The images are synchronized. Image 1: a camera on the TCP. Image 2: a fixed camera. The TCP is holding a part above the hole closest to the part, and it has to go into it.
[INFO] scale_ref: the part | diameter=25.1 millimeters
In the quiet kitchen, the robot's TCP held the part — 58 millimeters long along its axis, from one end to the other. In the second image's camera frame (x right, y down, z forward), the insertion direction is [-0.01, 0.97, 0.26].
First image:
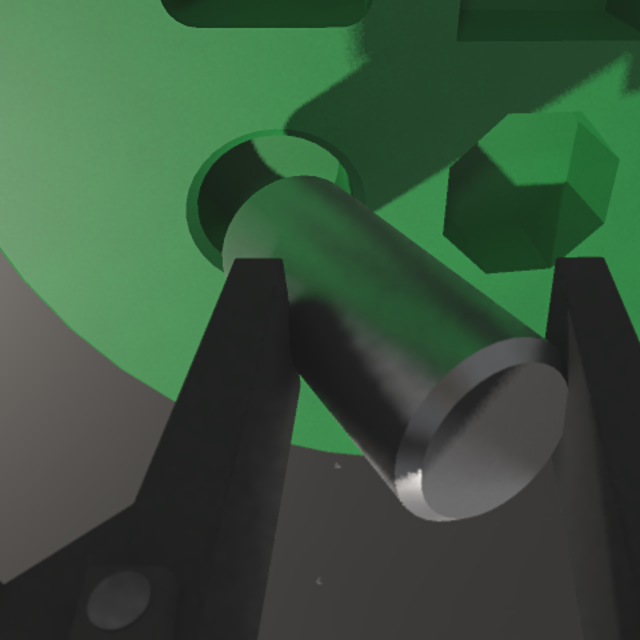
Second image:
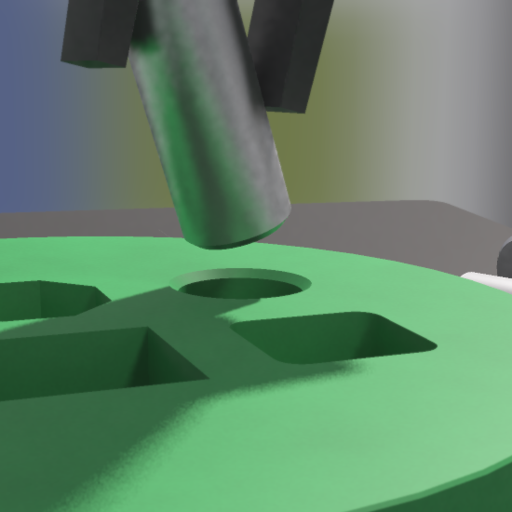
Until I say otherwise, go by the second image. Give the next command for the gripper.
Swing the part's tail end 15° right and 11° to the far side, pivoting on its tip. Shift the part 1 mm to the far side. Then guide it straight in.
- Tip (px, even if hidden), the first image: [290, 241]
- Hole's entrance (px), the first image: [278, 212]
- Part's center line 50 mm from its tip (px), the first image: [459, 404]
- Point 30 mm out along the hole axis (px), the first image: [297, 308]
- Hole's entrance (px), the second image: [240, 282]
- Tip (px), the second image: [239, 229]
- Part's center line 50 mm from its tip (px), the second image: [177, 11]
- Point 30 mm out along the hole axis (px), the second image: [240, 151]
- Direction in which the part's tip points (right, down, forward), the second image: [0.24, 0.87, 0.44]
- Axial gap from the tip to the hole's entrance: 13 mm
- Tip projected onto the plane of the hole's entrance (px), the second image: [239, 284]
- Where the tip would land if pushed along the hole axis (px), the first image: [282, 206]

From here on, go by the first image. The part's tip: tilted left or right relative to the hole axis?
Left

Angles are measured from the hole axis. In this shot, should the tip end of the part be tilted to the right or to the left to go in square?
It should be tilted to the right.

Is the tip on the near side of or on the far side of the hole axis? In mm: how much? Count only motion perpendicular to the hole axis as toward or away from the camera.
Near side, 1 mm

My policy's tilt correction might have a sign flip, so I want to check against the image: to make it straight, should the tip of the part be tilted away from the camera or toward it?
The tip should be tilted toward the camera.

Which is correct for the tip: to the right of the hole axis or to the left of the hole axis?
Right

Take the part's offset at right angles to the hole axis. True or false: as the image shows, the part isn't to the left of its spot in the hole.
True
